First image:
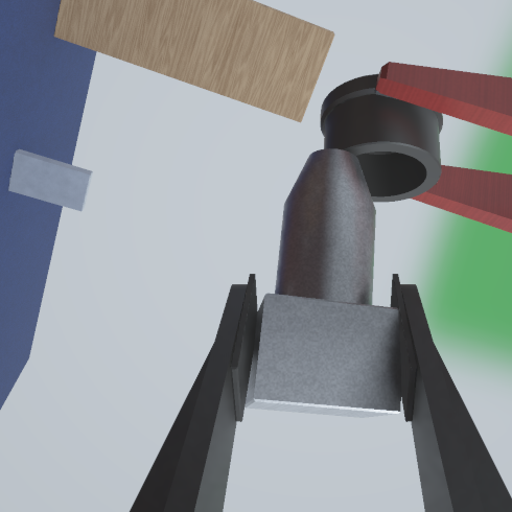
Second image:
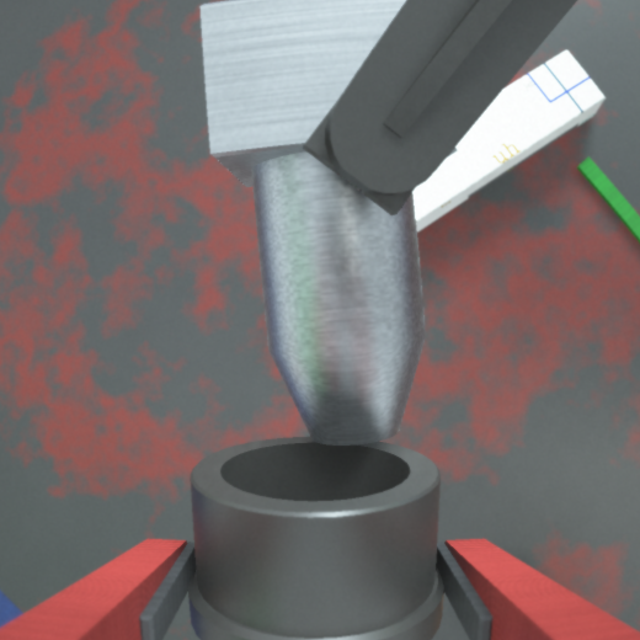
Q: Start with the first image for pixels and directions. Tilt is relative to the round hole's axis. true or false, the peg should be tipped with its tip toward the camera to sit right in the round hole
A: false
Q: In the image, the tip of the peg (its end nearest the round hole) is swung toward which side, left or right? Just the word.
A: right
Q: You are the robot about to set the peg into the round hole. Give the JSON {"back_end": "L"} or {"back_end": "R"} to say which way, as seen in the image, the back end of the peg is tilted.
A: {"back_end": "L"}
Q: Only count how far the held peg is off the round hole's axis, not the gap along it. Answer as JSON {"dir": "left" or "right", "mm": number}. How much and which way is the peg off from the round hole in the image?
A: {"dir": "left", "mm": 14.4}
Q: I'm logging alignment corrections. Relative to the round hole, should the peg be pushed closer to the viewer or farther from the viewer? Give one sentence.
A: It should be pushed farther from the viewer.
